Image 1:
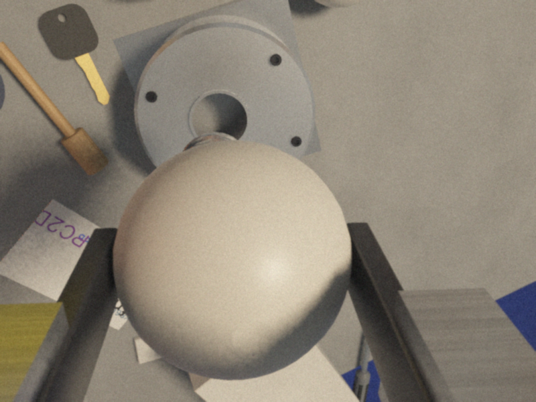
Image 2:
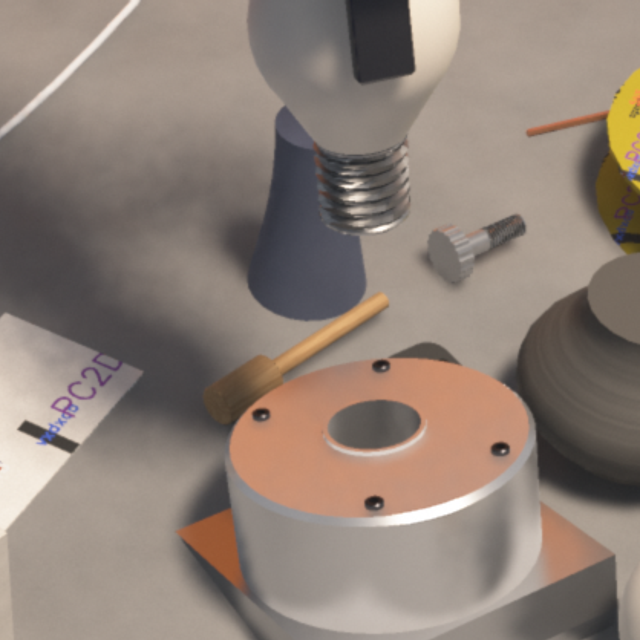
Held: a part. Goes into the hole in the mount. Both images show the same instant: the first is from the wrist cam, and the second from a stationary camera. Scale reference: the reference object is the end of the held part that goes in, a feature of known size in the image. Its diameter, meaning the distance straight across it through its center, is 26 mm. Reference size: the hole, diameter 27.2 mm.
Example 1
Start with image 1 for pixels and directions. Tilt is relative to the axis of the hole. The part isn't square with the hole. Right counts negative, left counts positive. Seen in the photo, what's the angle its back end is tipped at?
-5.1°
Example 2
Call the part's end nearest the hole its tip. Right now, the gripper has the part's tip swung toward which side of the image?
Left
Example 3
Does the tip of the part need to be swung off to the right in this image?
Yes.
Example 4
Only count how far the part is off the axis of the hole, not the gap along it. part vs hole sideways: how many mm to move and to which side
2.3 mm, right
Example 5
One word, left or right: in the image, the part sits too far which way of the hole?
left
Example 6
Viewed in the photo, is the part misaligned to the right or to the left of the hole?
Left
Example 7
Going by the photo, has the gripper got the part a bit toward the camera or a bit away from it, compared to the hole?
A bit toward the camera, 4.0 mm.
